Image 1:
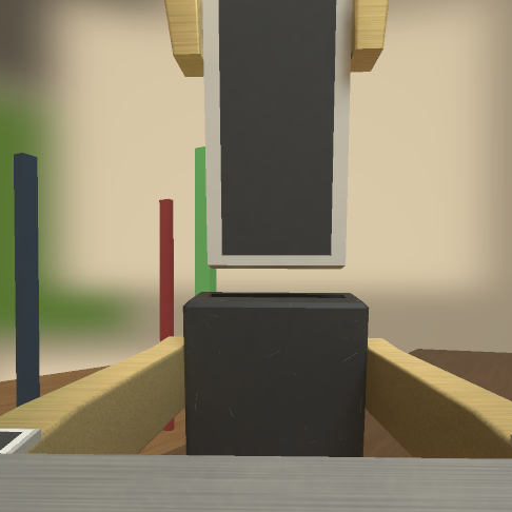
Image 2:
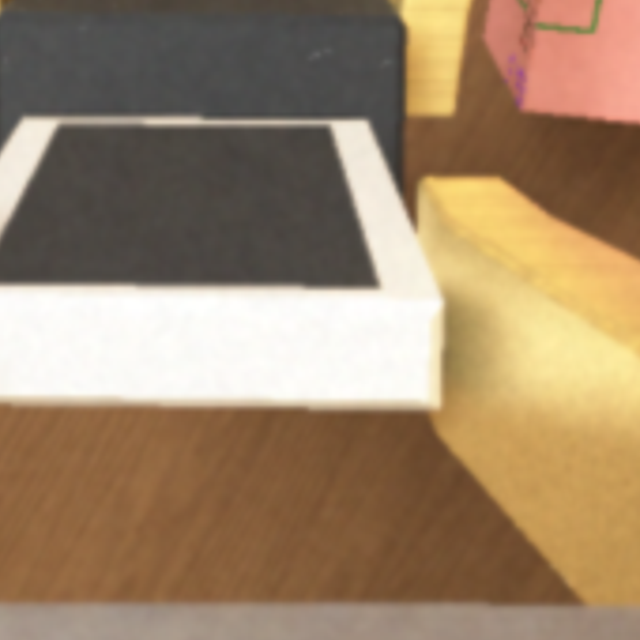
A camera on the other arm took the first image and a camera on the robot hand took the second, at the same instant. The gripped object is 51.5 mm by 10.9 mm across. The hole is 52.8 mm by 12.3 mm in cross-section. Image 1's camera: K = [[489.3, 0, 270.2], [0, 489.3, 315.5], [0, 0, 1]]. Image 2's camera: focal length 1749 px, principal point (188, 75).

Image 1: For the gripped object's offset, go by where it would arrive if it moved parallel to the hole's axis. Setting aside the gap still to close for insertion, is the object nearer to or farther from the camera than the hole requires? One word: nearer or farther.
nearer
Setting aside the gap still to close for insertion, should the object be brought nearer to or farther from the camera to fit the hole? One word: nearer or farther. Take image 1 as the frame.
farther
